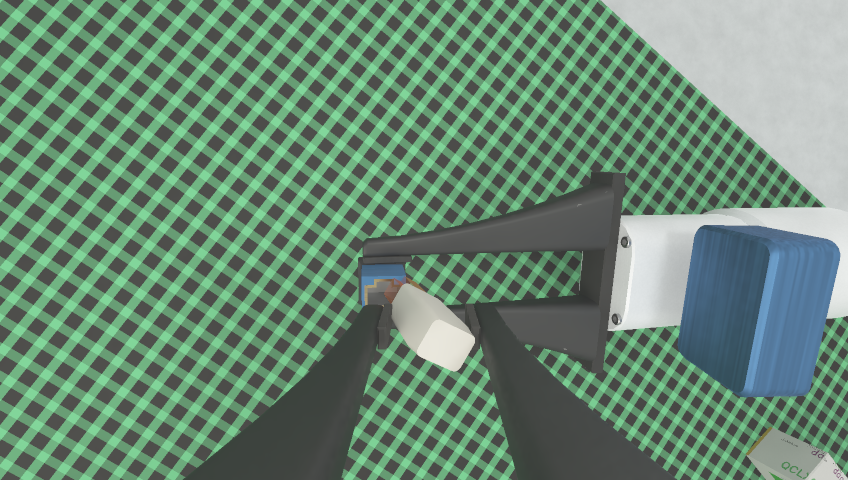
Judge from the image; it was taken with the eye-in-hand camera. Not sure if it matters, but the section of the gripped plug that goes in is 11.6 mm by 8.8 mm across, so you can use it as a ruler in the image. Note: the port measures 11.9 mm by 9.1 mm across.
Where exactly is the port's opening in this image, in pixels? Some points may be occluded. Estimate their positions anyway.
[383, 296]

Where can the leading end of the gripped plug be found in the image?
[402, 292]

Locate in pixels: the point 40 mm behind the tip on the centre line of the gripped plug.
[441, 339]

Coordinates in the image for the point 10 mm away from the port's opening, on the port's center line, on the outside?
[385, 306]

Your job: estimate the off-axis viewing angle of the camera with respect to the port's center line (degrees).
20°

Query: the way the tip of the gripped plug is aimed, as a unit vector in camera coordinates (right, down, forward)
[-0.30, -0.19, 0.93]

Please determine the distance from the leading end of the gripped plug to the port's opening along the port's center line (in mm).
5.7 mm

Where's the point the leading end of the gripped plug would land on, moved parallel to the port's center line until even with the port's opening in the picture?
[400, 287]

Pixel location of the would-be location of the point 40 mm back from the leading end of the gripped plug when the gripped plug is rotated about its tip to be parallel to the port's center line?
[415, 343]

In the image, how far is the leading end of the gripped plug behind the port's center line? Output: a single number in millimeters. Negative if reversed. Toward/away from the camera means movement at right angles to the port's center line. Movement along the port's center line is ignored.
-2.1

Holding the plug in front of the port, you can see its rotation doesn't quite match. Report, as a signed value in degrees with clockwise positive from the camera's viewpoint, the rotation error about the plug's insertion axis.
+31 degrees

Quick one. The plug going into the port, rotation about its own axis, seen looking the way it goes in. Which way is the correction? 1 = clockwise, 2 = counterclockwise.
2

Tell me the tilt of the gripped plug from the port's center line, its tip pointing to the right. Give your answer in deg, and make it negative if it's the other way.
-10
